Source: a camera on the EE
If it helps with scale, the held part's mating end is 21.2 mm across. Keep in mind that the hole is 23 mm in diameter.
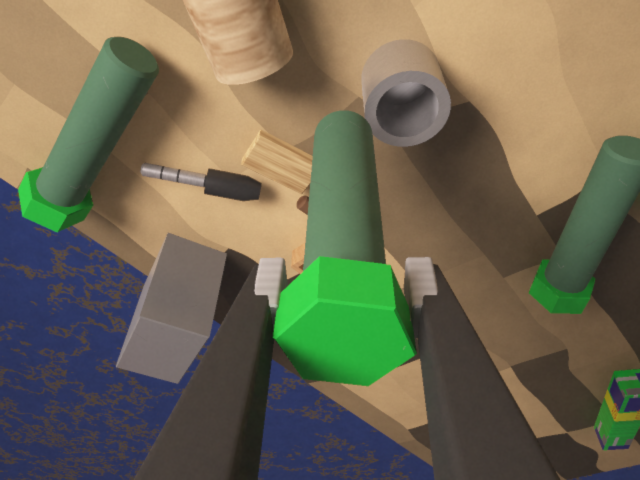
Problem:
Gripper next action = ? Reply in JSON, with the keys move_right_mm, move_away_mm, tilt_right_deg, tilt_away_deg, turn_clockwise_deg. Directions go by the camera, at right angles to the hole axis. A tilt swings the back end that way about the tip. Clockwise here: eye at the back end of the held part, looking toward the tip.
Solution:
{"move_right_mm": 24.1, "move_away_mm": -0.3, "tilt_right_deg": 0, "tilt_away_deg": 5, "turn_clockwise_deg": 0}
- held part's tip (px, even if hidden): (343, 135)
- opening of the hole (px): (407, 110)
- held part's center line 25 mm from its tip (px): (343, 172)
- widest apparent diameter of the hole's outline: 64 px
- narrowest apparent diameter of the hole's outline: 53 px
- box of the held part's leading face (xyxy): [318, 112, 368, 157]
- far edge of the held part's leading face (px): (346, 156)
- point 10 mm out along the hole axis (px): (410, 125)
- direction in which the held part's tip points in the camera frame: [0.05, -0.62, 0.78]
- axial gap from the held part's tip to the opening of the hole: 10 mm
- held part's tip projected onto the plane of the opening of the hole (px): (342, 121)
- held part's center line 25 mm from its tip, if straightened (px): (344, 177)
